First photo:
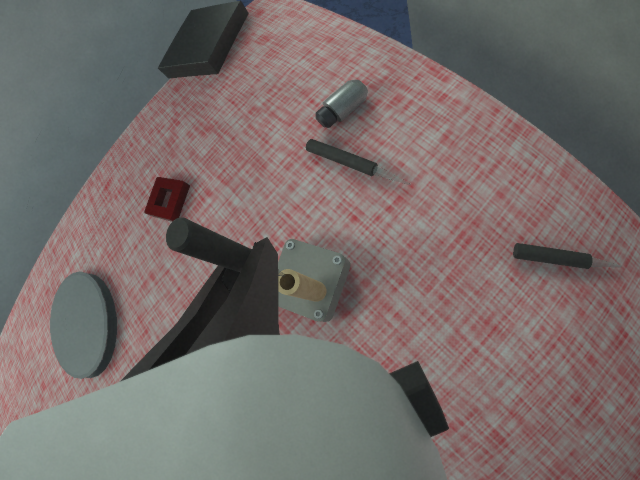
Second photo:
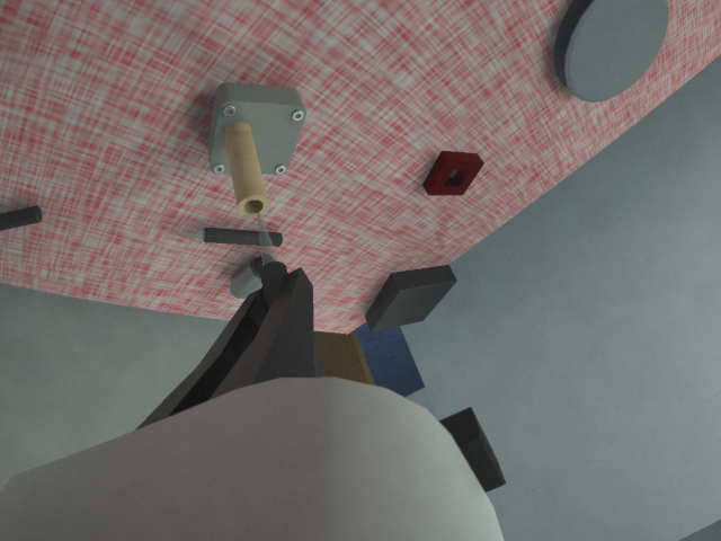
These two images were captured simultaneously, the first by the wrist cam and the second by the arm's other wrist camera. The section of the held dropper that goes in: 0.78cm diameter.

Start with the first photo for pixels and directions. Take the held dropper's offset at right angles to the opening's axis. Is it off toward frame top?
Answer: Yes

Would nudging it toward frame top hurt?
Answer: Yes

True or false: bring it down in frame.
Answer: True

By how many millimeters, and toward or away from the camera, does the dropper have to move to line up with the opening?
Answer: 3 mm toward the camera.
